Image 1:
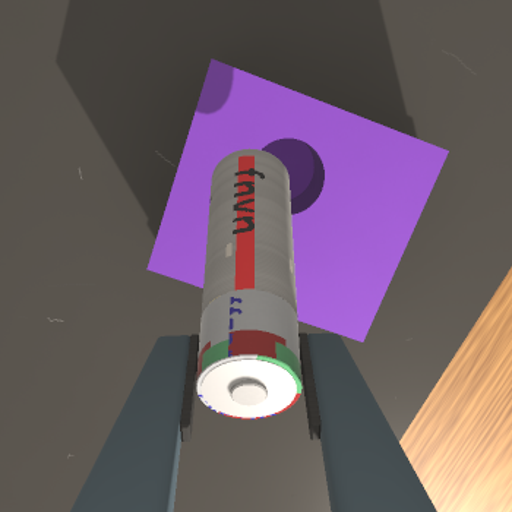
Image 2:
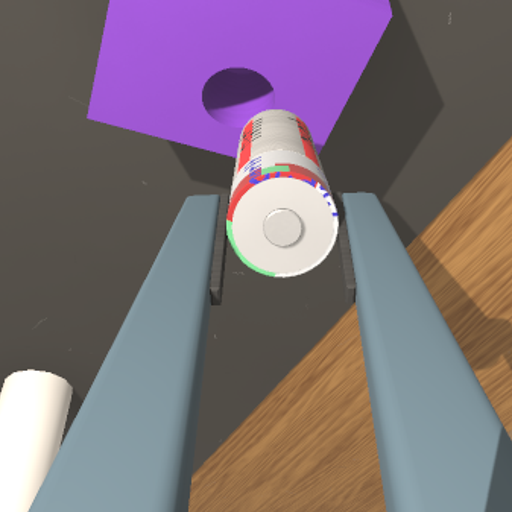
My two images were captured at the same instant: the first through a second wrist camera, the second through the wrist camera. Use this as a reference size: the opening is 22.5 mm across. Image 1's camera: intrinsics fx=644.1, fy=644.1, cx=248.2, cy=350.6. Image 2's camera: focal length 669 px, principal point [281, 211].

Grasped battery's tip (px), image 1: [250, 182]
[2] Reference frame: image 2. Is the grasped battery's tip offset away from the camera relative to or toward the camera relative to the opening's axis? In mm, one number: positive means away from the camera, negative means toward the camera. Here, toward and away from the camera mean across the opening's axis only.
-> 0.5
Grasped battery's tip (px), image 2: [275, 145]
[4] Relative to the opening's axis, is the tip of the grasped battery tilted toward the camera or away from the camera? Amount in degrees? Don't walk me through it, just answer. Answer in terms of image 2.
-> Away, 28 degrees
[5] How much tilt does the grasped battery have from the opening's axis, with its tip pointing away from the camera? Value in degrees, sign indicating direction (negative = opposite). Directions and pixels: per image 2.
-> 28
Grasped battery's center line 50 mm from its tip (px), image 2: [280, 195]
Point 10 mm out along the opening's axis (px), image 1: [289, 181]
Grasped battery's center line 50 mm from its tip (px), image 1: [249, 317]
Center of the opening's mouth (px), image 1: [287, 177]
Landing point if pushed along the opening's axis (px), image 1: [249, 174]
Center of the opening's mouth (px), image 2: [238, 98]
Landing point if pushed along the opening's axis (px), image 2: [275, 101]
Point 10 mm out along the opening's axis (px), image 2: [237, 118]
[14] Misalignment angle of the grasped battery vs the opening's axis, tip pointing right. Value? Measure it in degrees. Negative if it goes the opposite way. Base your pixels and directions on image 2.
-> 0
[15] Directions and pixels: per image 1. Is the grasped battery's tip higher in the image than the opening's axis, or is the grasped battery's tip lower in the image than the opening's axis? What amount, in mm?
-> Higher, 1.0 mm
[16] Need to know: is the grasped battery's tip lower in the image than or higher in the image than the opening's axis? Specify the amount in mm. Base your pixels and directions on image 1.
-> Higher, 1.0 mm
